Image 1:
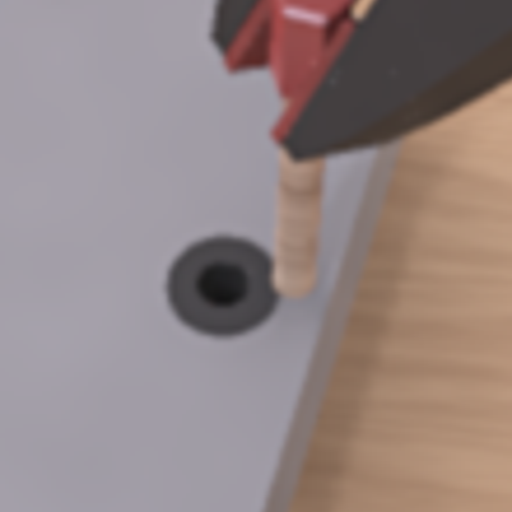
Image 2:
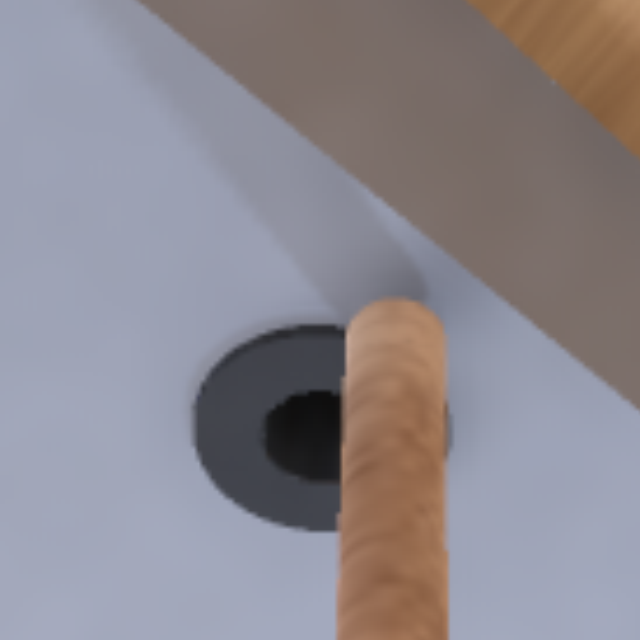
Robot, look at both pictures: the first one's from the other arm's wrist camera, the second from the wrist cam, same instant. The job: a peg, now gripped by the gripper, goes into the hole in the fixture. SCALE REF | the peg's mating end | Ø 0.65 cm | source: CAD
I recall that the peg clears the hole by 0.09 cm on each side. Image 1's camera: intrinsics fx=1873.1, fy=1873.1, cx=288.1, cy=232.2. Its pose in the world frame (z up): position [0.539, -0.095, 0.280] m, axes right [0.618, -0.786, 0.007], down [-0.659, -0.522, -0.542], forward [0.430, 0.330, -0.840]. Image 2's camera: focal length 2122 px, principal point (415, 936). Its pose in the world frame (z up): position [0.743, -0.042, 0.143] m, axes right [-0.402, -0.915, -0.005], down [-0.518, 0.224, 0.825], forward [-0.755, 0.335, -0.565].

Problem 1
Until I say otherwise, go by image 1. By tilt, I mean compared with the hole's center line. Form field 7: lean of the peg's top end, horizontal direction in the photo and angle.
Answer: Right, 2°

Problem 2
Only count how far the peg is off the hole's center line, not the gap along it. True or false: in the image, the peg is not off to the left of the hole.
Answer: True

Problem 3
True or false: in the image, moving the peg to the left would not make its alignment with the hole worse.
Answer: True

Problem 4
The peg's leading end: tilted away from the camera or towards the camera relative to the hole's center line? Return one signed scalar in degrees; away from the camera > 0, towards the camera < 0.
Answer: -1

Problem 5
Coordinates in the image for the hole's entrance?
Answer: (223, 283)

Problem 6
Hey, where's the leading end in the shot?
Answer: (294, 279)

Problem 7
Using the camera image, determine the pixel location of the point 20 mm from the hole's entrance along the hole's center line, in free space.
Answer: (220, 212)

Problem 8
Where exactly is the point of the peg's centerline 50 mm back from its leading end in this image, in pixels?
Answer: (307, 79)

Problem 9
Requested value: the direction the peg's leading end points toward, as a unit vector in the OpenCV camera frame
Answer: [-0.03, 0.55, 0.83]

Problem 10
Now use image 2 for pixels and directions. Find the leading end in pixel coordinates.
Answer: (395, 340)

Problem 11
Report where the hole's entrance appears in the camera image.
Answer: (322, 438)

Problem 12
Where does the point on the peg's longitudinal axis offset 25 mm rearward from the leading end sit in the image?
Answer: (392, 617)

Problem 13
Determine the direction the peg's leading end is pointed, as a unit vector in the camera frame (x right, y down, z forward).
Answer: [0.00, -0.81, 0.59]

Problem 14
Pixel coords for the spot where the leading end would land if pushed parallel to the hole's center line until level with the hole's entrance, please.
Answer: (396, 326)

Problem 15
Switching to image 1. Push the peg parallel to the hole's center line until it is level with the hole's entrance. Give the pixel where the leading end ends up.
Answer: (294, 284)
